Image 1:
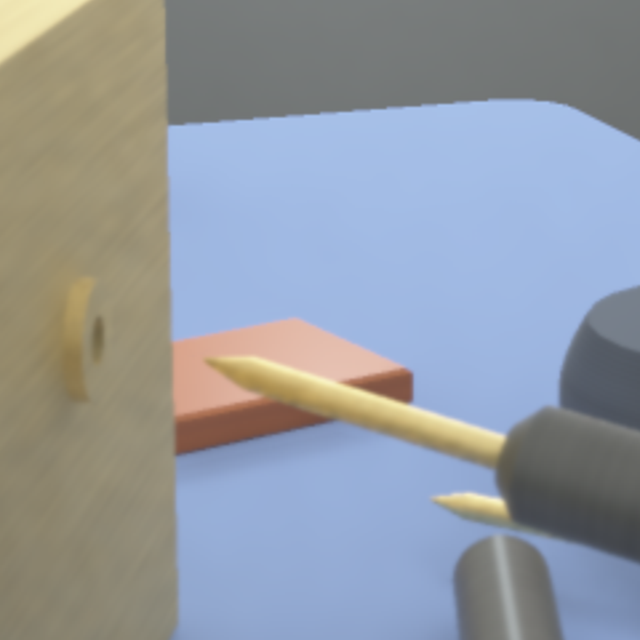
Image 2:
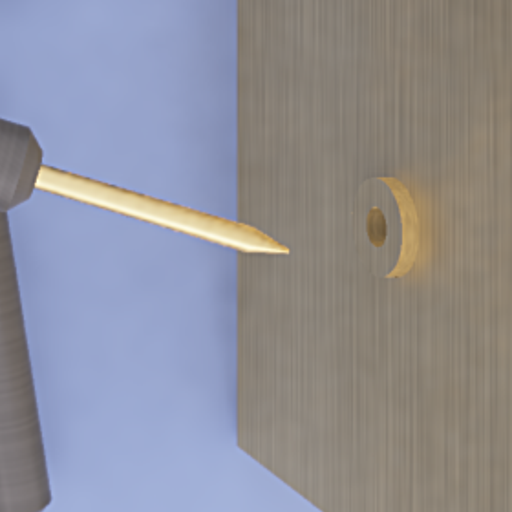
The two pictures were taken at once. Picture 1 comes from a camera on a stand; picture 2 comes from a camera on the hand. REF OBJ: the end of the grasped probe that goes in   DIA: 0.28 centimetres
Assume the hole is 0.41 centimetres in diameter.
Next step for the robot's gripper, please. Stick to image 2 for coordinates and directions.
Tilt the grasped probe's tail end 18° toward the bottom of the picture and 7° to the near side, pivoting on its tip. Move the grasped probe 2.4 mm toward the top of the picture and 2.5 mm to the near side. Then push it straight in.
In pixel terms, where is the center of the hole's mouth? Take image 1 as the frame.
(97, 340)
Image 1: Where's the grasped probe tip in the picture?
(204, 359)
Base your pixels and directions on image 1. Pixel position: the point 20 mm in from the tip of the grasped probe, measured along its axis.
(426, 430)
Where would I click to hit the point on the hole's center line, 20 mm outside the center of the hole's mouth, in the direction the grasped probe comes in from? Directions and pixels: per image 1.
(340, 351)
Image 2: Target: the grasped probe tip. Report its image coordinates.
(288, 251)
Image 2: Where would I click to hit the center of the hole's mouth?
(376, 227)
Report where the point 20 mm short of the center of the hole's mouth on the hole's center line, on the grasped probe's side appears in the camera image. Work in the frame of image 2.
(185, 228)
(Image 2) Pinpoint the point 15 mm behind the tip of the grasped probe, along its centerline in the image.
(146, 208)
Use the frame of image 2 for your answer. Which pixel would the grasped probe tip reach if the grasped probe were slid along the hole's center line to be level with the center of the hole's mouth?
(366, 250)
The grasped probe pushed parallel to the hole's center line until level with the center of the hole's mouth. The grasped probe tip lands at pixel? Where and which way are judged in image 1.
(106, 355)
